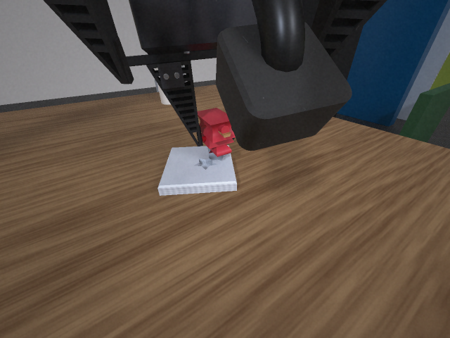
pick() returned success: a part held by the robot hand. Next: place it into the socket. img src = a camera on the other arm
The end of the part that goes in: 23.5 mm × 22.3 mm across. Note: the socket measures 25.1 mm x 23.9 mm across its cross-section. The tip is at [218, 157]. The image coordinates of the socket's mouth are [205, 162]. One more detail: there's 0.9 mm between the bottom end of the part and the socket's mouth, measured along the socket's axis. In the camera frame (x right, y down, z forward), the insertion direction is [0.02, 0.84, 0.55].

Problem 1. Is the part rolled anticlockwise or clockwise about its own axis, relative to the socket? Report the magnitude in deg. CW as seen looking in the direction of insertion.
21° anticlockwise

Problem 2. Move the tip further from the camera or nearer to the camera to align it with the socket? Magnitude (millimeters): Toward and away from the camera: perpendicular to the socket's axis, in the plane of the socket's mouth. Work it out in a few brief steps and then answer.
Tip at [218, 157], socket at [205, 162]
Gap along the axis ≈ 0.9 mm
Pushed straight in, it lands at [218, 157]
Its miss has a component of 4.3 px further from the camera
Scale that way ≈ 0.47 px/mm
Offset = 4.3 / 0.47 = 9.1 mm
Answer: 9.1 mm nearer

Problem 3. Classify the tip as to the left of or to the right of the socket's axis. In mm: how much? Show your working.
Tip at [218, 157], socket at [205, 162]
Gap along the axis ≈ 0.9 mm
Pushed straight in, it lands at [218, 157]
Its miss has a component of 12.8 px to the right
Scale that way ≈ 0.93 px/mm
Offset = 12.8 / 0.93 = 13.8 mm
Answer: 13.8 mm right

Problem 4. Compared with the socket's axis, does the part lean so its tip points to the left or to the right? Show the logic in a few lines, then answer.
Tip at [218, 157]
30 mm back along its center line: [215, 131]
If it were straight, that would be at [217, 131]
The difference has a component of 1.6 px to the left
At about 0.99 px/mm, that's 1.6 / 0.99 = 1.6 mm
Its rear end leans asin(1.6 / 30) = 3° that way, so its tip points to the right
Answer: Right
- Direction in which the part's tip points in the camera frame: [0.07, 0.83, 0.55]
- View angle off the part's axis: 60°
